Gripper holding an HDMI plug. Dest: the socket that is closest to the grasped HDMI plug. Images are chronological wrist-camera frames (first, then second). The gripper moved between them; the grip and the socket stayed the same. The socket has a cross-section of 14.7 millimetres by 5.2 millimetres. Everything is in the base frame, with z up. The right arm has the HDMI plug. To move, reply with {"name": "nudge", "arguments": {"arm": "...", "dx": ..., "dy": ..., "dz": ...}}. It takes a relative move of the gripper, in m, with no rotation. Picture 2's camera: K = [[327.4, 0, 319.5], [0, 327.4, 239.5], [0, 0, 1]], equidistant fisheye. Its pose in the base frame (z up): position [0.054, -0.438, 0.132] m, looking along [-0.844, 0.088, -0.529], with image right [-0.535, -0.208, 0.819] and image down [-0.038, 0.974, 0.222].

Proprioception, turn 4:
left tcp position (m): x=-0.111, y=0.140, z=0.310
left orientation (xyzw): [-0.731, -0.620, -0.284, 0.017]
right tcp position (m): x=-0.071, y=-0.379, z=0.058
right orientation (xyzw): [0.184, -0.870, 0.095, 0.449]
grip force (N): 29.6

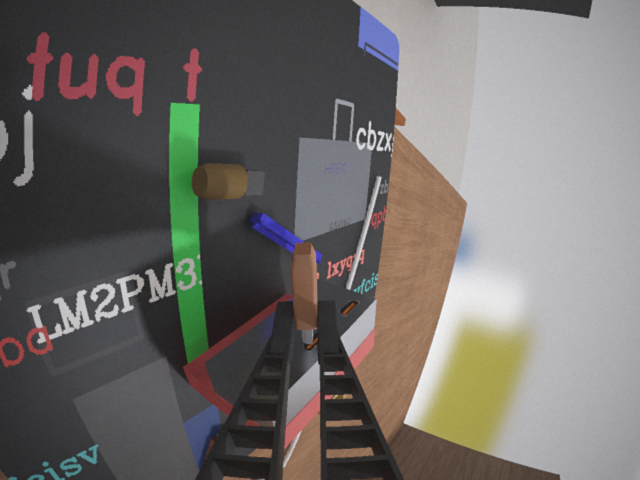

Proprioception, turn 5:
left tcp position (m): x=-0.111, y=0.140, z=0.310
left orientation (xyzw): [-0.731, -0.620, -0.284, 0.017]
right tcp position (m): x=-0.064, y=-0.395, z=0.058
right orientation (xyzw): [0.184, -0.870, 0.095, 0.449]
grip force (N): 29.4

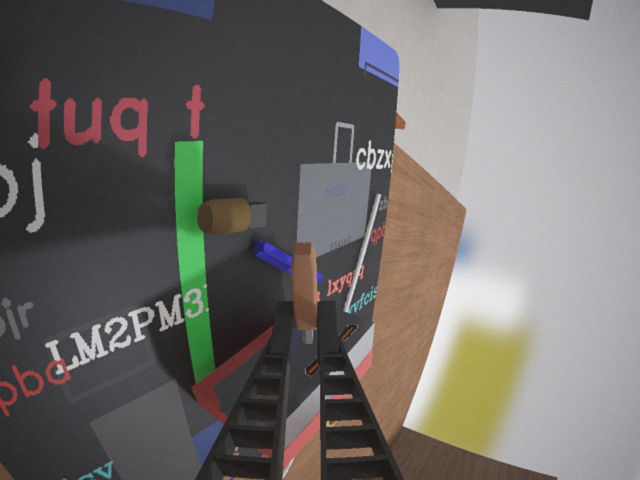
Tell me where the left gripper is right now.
x=-0.111, y=0.140, z=0.310
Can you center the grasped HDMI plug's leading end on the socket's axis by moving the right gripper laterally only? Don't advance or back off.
{"name": "nudge", "arguments": {"arm": "right", "dx": -0.005, "dy": -0.002, "dz": -0.001}}
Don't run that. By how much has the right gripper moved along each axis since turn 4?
x=0.007, y=-0.016, z=0.000
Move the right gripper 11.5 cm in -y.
{"name": "nudge", "arguments": {"arm": "right", "dx": 0.000, "dy": -0.115, "dz": 0.000}}
